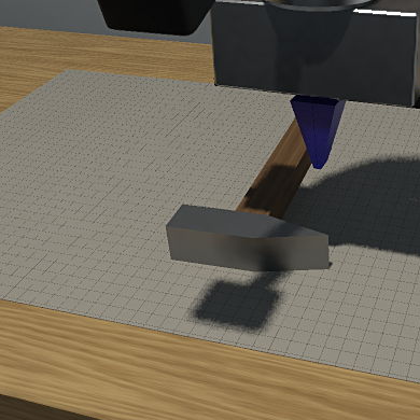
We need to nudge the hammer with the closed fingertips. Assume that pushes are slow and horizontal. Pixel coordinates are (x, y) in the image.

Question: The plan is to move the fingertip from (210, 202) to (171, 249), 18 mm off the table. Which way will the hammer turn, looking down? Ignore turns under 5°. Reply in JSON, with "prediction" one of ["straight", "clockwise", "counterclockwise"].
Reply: {"prediction": "counterclockwise"}
